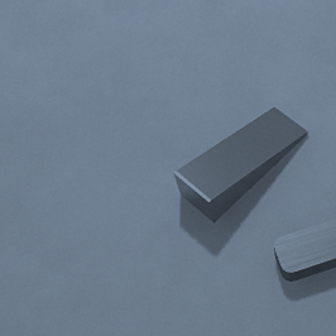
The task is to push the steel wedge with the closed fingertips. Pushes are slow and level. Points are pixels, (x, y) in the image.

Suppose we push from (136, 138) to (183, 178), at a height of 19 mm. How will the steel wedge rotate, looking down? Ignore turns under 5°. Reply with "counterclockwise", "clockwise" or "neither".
counterclockwise
